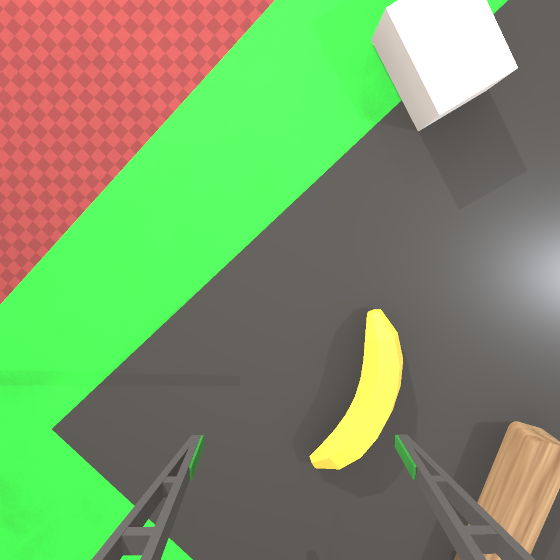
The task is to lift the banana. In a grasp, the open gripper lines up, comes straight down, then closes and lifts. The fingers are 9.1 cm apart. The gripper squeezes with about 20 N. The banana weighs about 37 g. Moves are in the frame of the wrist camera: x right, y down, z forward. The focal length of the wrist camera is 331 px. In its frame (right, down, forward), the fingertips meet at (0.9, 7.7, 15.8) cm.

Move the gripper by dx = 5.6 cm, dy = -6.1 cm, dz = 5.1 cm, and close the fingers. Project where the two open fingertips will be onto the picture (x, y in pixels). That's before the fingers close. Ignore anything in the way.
(310, 304) and (454, 304)

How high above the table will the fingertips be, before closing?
0.7 cm

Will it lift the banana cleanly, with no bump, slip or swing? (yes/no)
no
